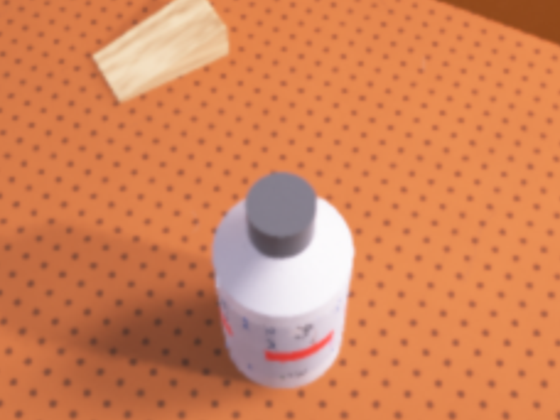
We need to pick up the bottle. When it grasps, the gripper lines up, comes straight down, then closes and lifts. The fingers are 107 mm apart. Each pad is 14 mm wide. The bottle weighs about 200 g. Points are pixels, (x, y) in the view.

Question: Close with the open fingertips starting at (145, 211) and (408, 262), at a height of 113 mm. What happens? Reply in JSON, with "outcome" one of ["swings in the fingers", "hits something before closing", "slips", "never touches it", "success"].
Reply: {"outcome": "success"}
